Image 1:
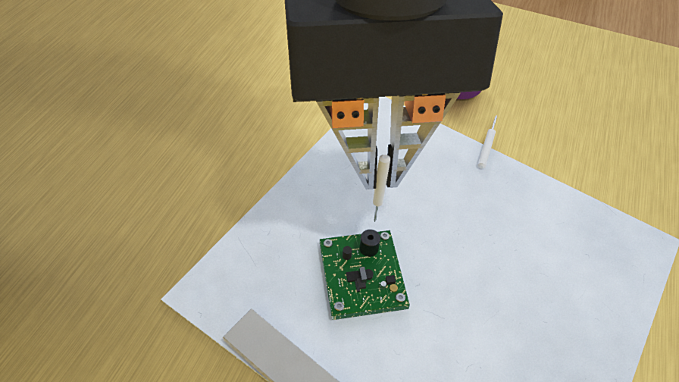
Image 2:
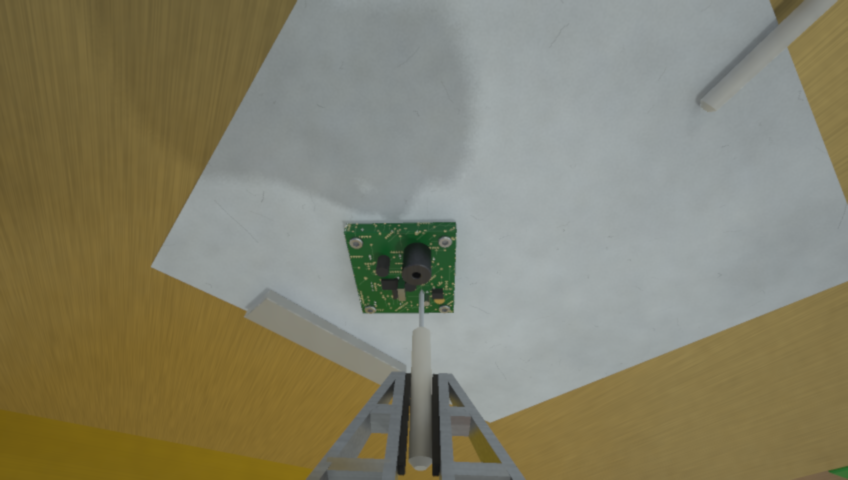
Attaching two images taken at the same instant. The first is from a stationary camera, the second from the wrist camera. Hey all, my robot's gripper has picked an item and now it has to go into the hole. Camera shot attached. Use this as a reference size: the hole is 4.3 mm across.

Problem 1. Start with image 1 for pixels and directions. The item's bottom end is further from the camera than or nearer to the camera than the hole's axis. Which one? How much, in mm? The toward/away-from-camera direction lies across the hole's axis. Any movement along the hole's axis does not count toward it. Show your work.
Image 1: tip at [374, 222], hole at [370, 237]
Image 2: tip at [421, 289], hole at [416, 275]
Let g be the gap along the axis, d the offset away from image 1's camera, and s the offset to the right in image 1
s ≈ 1.4 mm
In image 1 it looks 10.6 mm out along the axis: 0.53 g + 0.85 d = 10.6
In image 2 it looks 5.7 mm out along the axis: 0.72 g - 0.68 d + 0.16 s = 5.7
Solving: g = 12.2 mm, d = 4.9 mm
Answer: 4.9 mm further
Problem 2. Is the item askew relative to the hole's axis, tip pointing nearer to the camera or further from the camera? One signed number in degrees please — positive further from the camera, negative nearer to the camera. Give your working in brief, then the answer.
If it were straight, the item would be seen about 34° from end-on
It's seen about 36° from end-on
Its rear end leans 36 - 34 = 2° further from the camera, so its tip points nearer to the camera
Answer: -2
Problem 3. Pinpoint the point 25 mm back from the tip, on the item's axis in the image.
[378, 199]
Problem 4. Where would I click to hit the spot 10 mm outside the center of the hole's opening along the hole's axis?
[371, 229]
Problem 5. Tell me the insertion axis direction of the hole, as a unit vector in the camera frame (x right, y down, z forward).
[-0.03, 0.60, 0.80]
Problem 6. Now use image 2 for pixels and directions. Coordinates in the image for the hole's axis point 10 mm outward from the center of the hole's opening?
[415, 292]
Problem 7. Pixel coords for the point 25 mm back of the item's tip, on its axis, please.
[421, 339]
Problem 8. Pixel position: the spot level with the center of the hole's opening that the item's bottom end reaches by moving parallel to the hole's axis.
[422, 269]
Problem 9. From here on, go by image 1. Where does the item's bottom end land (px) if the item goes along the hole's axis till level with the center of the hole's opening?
[373, 231]
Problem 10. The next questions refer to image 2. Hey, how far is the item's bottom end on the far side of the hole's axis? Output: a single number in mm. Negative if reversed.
-4.3
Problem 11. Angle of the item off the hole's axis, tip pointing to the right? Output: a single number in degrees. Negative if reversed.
-1
